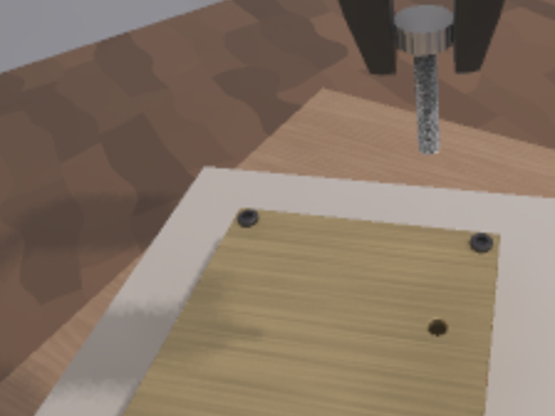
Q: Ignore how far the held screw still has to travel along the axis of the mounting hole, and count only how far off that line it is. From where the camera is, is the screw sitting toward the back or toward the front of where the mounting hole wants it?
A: front
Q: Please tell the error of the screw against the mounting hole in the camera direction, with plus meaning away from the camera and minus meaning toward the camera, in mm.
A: -6.9 mm
